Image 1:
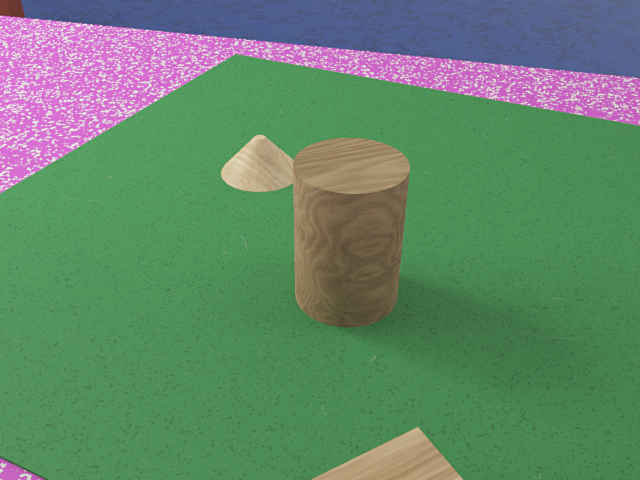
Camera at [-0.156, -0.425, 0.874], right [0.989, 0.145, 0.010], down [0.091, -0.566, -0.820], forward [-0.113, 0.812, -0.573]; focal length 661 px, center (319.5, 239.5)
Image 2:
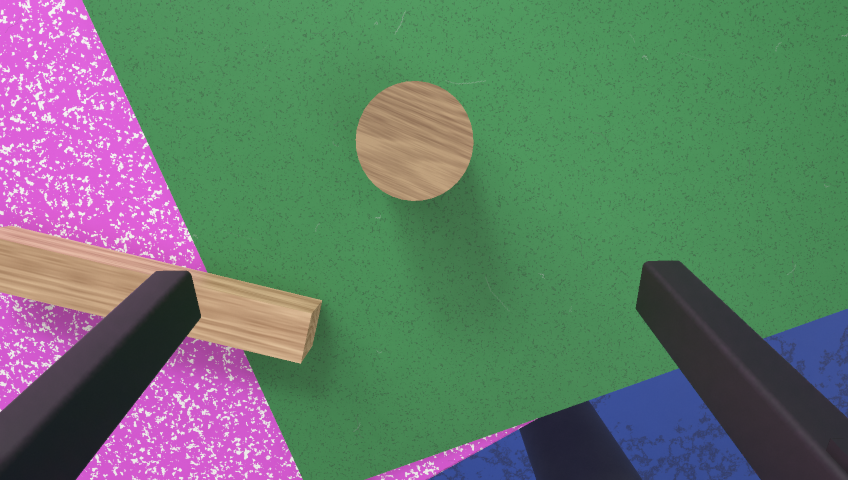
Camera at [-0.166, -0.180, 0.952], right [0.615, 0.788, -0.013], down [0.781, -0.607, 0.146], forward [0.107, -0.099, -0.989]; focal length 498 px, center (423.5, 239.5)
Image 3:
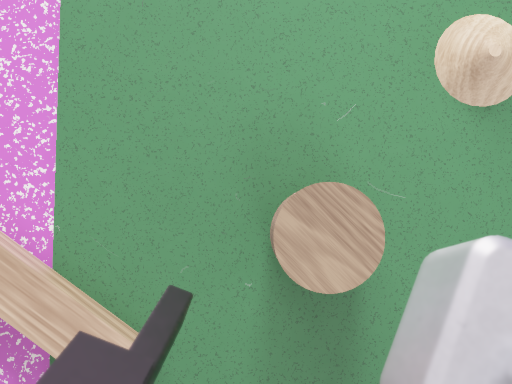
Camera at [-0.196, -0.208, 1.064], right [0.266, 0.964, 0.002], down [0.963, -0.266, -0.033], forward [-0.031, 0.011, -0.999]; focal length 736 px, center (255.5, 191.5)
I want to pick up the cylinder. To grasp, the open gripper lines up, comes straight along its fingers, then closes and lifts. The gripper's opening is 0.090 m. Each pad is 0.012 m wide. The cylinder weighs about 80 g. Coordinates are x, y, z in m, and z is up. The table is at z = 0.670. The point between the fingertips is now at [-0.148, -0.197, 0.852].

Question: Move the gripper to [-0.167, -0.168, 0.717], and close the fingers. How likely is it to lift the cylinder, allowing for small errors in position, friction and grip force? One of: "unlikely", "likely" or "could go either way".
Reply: likely

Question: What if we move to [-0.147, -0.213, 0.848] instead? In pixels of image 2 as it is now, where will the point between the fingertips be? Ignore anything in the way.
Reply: [360, 331]

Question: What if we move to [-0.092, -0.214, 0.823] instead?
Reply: [496, 453]

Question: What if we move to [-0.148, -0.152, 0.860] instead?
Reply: [614, 148]

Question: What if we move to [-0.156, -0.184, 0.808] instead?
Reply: [437, 202]

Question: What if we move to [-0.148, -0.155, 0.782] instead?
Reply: [520, 163]

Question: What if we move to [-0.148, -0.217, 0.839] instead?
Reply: [353, 324]

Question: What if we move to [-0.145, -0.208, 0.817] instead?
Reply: [396, 288]
